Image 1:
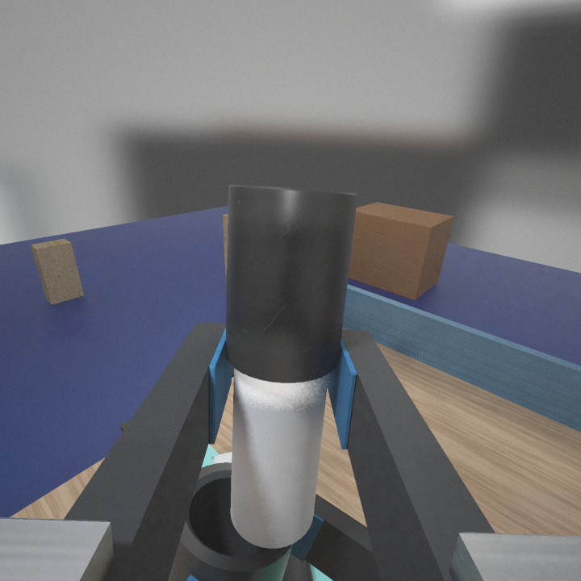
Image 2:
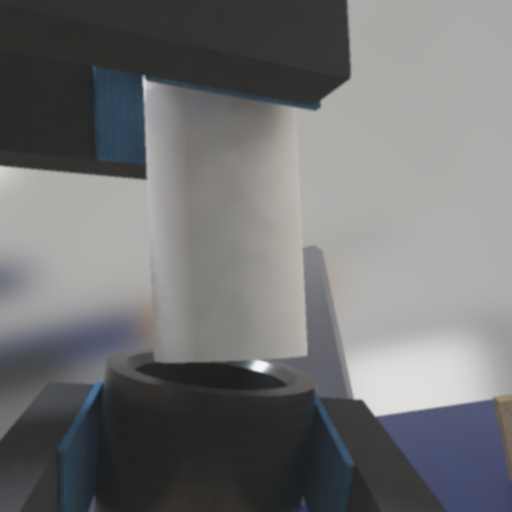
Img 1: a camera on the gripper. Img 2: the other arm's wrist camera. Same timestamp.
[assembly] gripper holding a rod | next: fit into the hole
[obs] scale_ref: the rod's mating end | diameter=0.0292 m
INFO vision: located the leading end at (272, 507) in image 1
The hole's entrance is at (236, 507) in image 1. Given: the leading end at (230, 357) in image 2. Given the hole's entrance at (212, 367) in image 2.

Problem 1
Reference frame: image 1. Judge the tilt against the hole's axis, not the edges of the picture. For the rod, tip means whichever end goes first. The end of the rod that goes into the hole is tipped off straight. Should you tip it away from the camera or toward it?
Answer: toward

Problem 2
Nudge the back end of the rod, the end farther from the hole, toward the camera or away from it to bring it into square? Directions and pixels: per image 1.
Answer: Away from it

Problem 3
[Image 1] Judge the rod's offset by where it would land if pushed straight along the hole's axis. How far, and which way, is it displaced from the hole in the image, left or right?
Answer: 12.1 mm right

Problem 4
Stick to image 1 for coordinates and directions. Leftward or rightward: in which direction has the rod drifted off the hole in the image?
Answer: Rightward

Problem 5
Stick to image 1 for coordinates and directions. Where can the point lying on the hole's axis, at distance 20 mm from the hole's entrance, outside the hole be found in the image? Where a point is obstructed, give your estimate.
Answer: (249, 459)

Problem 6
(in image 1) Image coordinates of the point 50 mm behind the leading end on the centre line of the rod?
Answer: (280, 381)

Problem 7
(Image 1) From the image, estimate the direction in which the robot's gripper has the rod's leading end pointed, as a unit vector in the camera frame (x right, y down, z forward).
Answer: [-0.07, 0.96, 0.27]

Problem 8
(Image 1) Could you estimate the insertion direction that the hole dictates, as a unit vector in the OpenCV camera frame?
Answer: [-0.26, 0.95, 0.18]

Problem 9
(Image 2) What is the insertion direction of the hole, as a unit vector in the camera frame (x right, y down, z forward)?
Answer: [-0.11, 0.99, 0.12]

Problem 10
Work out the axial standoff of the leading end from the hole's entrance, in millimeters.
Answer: 4.7 mm

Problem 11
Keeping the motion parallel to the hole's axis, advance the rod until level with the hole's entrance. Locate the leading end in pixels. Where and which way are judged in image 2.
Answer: (228, 381)

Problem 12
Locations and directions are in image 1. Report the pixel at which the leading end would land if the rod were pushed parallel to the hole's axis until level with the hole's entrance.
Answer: (269, 518)

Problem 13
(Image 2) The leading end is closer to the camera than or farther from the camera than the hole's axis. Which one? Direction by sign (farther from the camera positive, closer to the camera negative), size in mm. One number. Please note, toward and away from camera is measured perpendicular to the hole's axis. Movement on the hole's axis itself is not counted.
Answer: -11.6

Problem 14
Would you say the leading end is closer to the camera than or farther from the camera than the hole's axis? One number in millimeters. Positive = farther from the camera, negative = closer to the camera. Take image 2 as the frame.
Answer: -11.6

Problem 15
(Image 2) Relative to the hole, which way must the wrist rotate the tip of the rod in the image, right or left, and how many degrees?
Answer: Left, 9 degrees

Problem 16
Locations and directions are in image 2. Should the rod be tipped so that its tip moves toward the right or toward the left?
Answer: Its tip should move toward the left.
